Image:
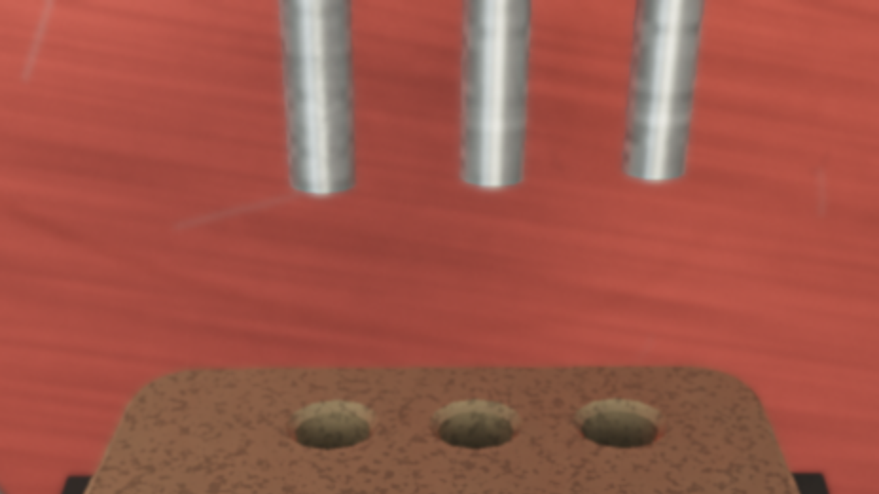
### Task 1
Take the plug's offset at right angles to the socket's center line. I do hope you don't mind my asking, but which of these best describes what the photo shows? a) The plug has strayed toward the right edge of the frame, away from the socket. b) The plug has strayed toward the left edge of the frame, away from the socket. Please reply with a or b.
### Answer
a
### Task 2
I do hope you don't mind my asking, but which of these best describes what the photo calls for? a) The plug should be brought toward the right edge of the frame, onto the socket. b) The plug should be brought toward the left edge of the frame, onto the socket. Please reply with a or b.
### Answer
b
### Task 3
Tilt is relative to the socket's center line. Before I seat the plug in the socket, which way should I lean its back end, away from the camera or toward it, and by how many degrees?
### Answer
Toward the camera, by 5 degrees.
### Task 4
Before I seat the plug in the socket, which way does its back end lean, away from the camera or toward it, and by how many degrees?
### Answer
Away from the camera, by 5 degrees.
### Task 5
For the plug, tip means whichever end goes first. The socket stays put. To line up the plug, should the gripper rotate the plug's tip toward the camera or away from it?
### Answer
Rotate the tip 5° away from the camera.
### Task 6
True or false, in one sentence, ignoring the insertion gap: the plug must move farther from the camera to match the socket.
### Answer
True, it must move farther from the camera.
